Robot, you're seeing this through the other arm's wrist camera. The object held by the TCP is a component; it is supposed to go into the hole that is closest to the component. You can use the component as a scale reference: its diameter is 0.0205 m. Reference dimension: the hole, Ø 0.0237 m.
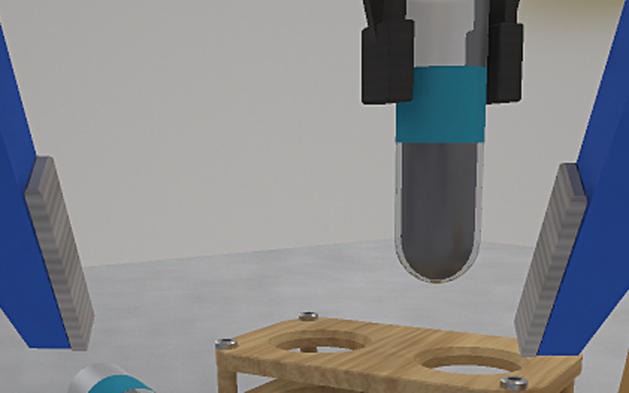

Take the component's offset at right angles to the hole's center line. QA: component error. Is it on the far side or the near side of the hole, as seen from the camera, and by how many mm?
Far side, 4.2 mm

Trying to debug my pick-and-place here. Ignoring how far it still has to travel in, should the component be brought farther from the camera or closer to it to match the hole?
Closer

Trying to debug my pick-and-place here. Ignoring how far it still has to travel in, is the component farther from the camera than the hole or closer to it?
Farther

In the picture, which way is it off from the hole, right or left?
left

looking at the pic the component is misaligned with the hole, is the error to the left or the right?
to the left
